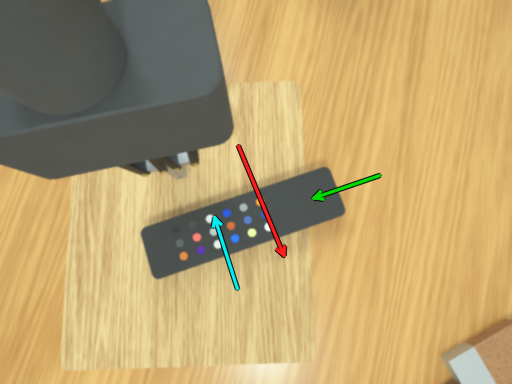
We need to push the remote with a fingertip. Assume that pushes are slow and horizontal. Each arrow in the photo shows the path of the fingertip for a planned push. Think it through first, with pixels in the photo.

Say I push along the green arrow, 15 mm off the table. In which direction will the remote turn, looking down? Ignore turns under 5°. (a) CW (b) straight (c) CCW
Center of mass: (243, 222)
Path: (379, 175) to (314, 197)
The line of the push goes through the center of mass.
That leaves almost no lever to turn it.
Answer: b
